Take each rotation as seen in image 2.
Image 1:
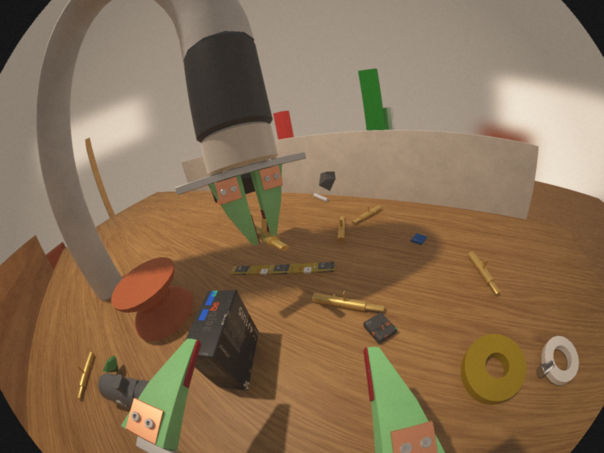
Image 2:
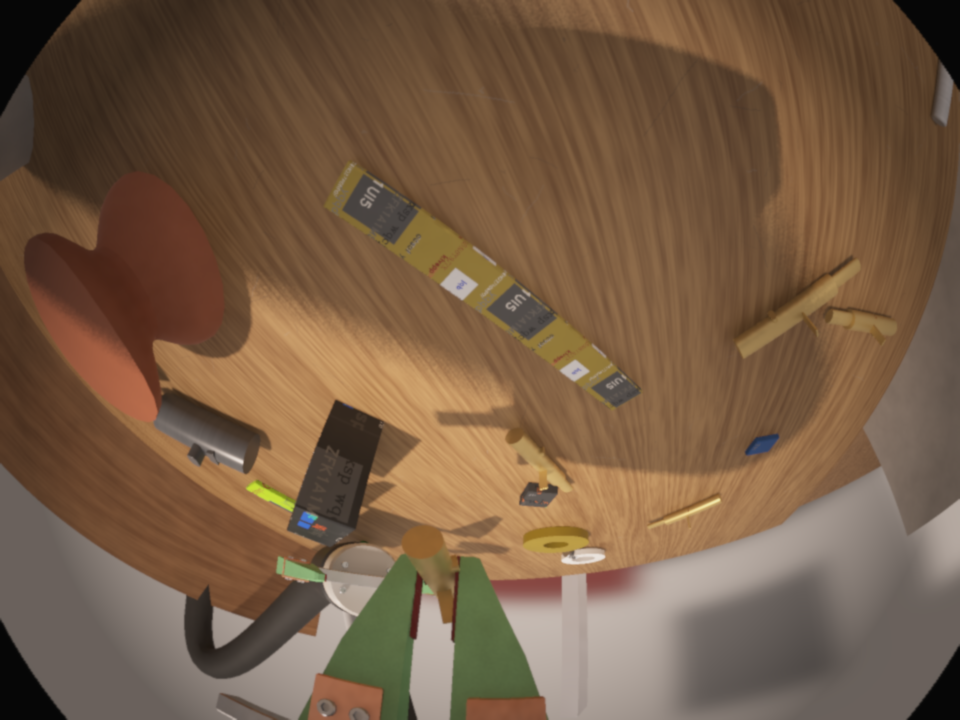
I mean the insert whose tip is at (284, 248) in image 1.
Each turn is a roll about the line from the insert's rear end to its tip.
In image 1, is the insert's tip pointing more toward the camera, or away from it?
toward
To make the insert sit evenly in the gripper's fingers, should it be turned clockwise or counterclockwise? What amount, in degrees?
clockwise, 14°
